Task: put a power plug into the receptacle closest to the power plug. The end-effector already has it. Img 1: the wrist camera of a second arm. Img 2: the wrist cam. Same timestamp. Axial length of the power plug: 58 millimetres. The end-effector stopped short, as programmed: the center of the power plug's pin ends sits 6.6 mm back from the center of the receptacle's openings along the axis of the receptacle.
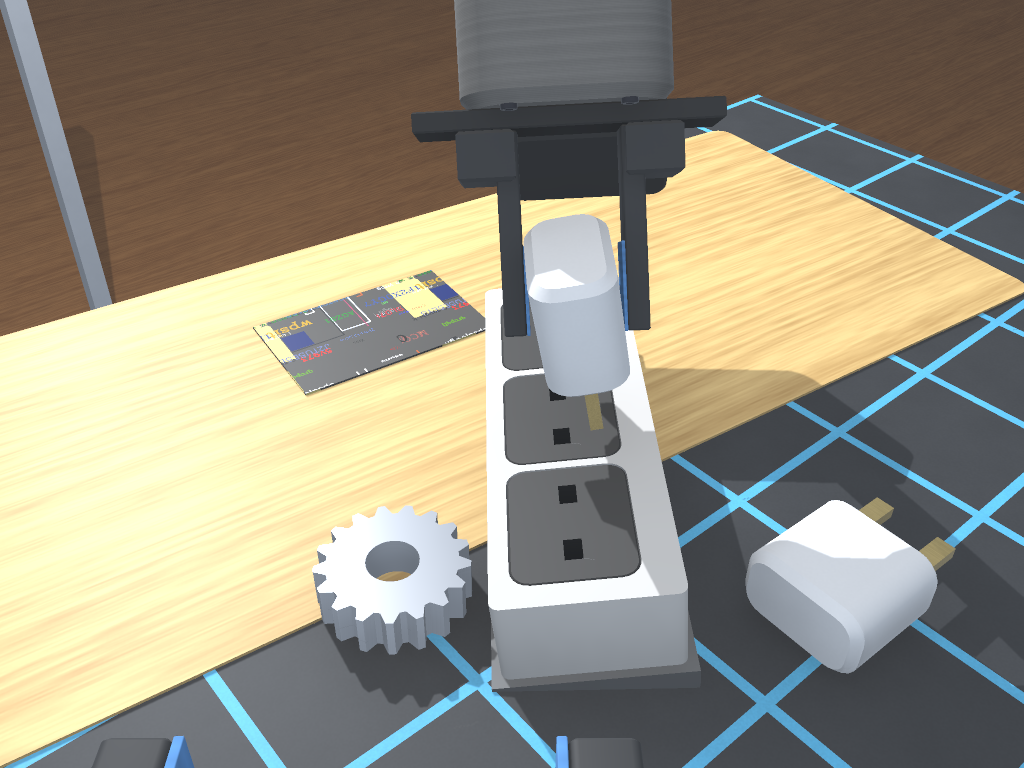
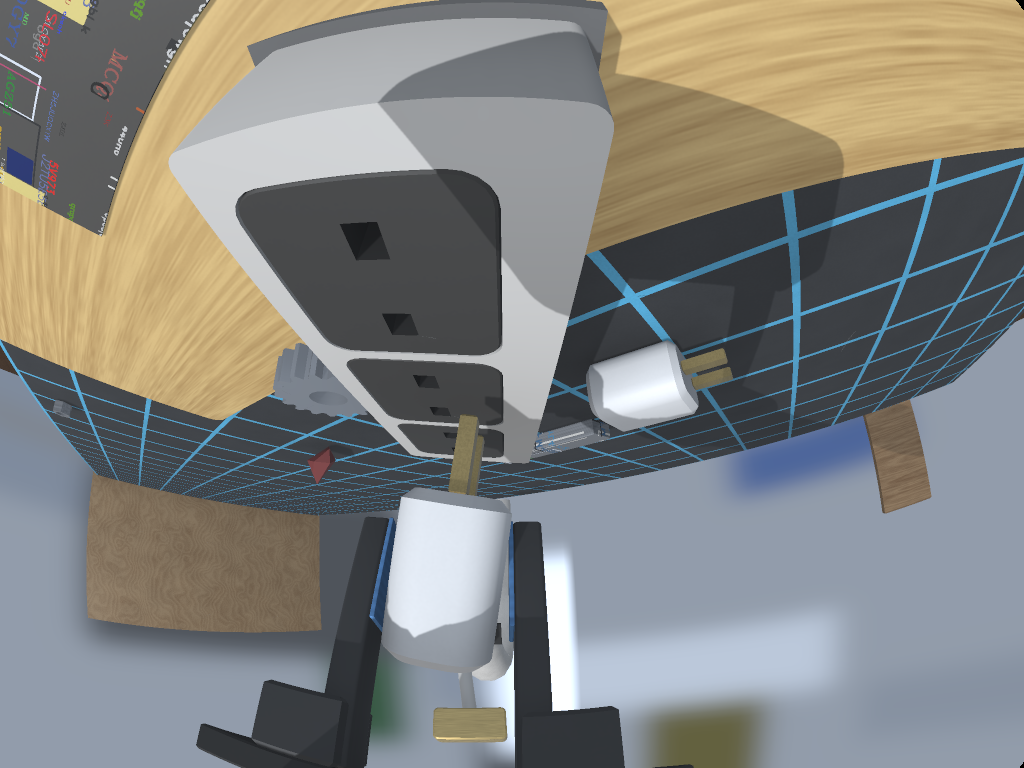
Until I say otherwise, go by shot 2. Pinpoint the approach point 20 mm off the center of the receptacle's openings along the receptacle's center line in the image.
[425, 473]

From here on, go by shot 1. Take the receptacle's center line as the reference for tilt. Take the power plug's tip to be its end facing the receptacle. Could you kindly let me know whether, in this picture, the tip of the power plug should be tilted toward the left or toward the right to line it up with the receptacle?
The tip should be tilted toward the left.

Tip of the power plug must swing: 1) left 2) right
1

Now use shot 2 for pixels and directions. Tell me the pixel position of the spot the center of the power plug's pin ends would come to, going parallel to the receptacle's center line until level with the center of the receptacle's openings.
[476, 404]

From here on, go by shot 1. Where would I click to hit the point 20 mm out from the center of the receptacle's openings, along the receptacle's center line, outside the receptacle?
[554, 365]

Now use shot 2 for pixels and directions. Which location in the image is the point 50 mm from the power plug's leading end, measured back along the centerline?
[446, 617]

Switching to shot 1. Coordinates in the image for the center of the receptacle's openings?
[559, 414]

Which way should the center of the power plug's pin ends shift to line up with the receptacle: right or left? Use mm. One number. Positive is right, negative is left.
-11.1

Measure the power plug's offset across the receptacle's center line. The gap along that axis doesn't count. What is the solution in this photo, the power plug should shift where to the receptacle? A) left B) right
A

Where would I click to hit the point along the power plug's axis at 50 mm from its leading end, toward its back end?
[571, 272]

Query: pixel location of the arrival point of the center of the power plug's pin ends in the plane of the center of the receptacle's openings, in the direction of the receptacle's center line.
[594, 416]

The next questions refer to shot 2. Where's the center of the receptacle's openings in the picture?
[434, 398]

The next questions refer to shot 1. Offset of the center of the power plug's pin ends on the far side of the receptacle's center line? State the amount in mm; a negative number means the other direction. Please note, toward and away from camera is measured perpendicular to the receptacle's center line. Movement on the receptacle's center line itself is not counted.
-2.5

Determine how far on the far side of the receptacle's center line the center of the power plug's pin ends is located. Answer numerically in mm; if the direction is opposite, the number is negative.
-2.5

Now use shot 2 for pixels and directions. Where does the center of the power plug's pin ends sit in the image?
[474, 428]

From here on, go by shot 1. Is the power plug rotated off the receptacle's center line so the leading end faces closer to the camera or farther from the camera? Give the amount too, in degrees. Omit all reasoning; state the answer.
Farther, 3.3°

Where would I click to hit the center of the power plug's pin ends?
[592, 400]

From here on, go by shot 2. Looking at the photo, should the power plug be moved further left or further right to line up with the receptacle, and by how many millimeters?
Further left, 11.3 mm

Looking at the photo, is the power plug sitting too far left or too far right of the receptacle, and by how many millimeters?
Too far right, 11.3 mm
